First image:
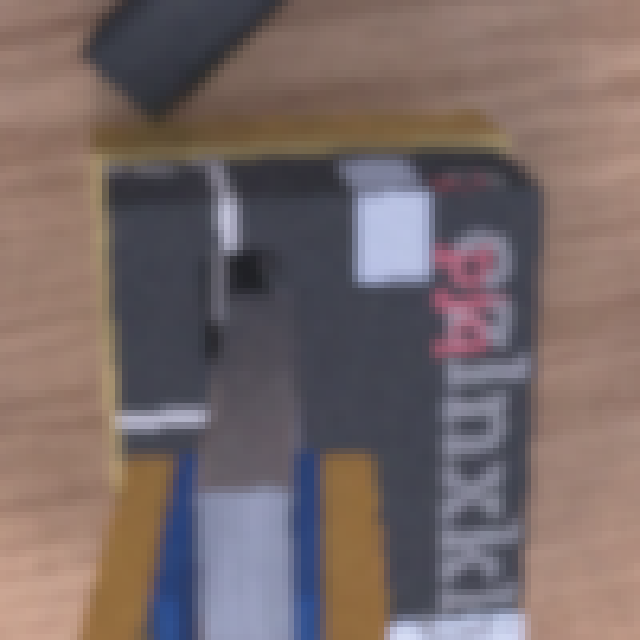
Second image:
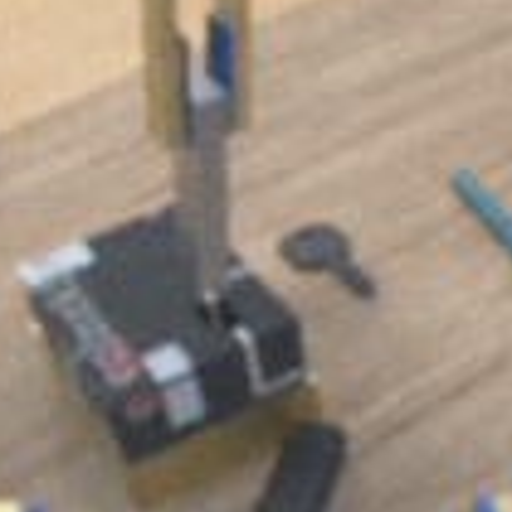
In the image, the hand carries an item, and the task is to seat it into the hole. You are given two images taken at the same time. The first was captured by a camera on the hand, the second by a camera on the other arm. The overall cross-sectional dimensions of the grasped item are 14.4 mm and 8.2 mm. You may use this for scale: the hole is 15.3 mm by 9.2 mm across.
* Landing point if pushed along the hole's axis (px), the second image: (213, 315)
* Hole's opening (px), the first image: (240, 309)
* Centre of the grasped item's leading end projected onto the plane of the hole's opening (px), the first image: (252, 317)
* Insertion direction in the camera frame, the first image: [-0.19, -0.44, 0.88]
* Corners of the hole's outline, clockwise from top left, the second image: (191, 308), (222, 294), (248, 323), (216, 338)
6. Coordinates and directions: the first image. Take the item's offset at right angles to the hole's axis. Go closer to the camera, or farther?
Closer.
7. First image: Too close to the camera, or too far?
Too far.
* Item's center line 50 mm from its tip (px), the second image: (198, 101)
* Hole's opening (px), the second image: (219, 315)
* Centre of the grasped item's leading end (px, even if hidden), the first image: (263, 353)
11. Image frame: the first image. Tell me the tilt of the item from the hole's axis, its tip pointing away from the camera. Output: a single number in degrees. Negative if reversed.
4.3
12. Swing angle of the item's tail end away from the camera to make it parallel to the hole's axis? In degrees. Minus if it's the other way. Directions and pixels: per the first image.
4.3
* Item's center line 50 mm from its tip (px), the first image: (247, 551)
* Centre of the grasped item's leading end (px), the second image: (204, 278)
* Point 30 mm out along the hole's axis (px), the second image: (198, 221)
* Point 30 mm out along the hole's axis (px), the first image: (269, 406)
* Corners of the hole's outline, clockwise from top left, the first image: (201, 251), (277, 247), (279, 364), (205, 369)
